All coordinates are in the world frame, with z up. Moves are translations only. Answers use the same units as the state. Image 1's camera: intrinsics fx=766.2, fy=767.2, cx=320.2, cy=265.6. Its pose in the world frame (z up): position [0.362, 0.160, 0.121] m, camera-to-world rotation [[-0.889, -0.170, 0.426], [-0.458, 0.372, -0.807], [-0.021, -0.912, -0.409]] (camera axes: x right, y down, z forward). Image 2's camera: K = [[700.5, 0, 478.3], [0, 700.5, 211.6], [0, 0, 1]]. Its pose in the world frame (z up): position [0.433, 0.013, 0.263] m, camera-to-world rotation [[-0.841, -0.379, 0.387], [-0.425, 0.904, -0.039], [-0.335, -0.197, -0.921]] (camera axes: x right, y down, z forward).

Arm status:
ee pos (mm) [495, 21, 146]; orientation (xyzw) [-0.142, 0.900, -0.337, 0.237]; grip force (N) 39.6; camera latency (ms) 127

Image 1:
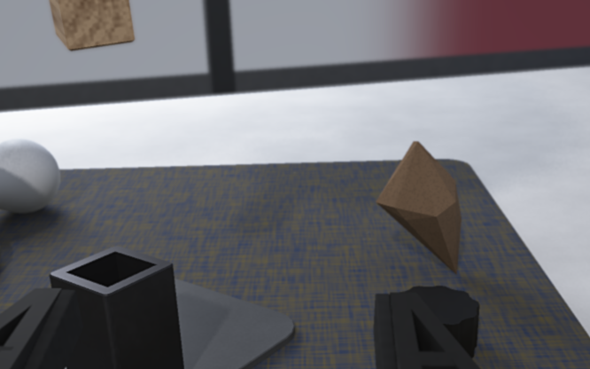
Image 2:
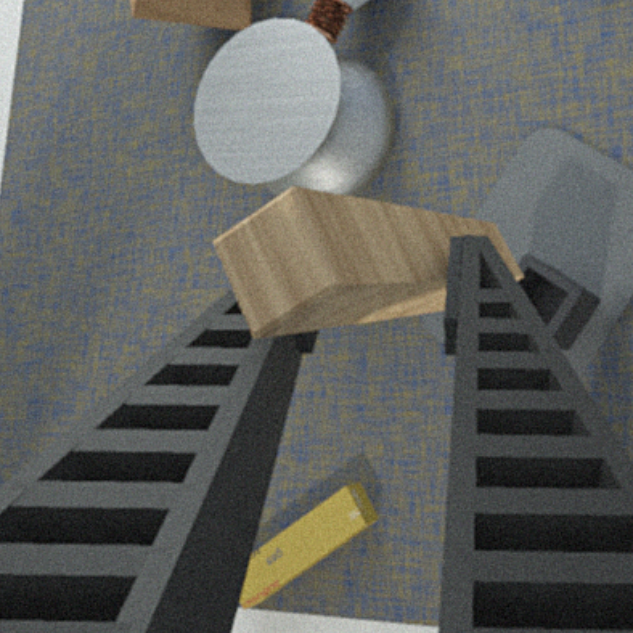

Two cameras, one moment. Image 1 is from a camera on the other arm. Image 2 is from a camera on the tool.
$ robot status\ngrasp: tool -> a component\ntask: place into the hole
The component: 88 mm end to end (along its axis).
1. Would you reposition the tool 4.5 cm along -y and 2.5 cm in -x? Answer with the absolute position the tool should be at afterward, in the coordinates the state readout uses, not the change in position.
[470, -24, 146]
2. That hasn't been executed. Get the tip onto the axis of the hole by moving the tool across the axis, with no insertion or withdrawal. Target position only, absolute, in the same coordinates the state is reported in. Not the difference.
[495, 26, 146]
